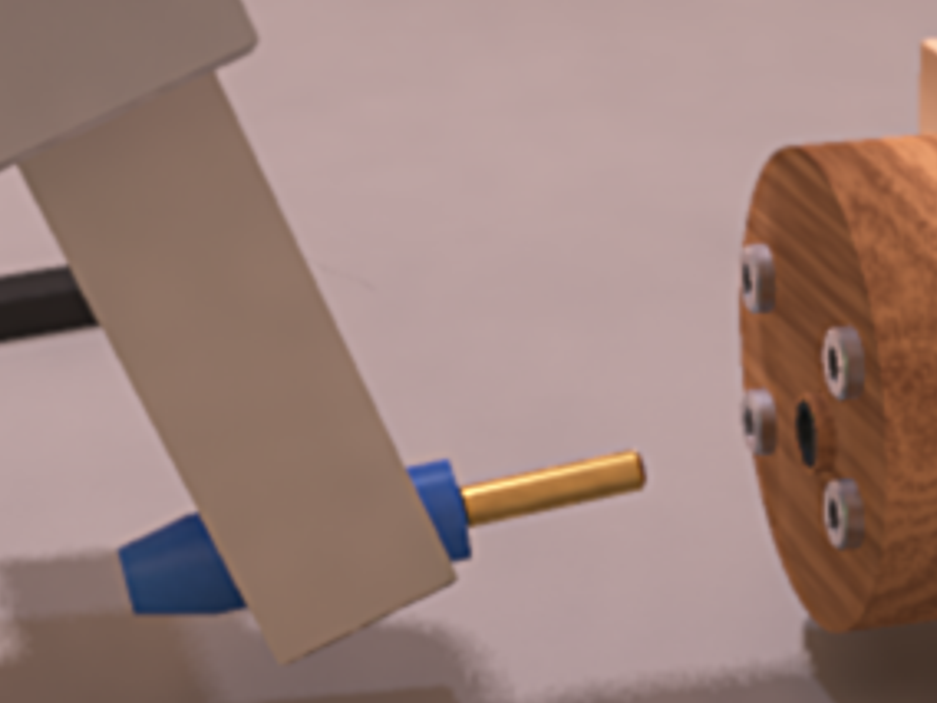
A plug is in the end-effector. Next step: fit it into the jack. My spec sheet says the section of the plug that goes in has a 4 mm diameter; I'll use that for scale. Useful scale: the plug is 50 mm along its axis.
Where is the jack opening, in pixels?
[806, 434]
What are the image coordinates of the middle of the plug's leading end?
[642, 468]
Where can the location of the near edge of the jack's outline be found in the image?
[813, 433]
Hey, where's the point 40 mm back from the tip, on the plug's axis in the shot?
[229, 558]
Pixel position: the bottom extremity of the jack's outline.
[809, 459]
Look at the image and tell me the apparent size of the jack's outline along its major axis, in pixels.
51 px
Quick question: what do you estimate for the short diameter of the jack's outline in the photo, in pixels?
14 px
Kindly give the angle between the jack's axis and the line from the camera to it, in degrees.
73.3°
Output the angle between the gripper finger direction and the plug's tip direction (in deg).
76.8°
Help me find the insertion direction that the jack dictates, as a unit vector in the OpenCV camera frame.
[0.94, -0.16, 0.29]
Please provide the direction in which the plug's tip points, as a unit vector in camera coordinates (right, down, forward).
[0.96, -0.24, 0.17]
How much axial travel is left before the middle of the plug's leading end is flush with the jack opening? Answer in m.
0.0140 m
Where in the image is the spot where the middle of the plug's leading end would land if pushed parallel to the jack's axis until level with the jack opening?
[782, 453]
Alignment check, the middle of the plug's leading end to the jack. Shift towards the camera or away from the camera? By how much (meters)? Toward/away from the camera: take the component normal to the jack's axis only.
Towards, 0.0089 m
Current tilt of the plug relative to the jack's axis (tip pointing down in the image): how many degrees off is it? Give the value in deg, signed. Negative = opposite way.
-5.8
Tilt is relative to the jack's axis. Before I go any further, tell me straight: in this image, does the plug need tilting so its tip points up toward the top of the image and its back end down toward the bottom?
No
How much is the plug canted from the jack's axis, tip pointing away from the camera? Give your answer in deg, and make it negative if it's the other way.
-5.9
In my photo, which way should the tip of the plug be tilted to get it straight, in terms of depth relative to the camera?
Away from the camera
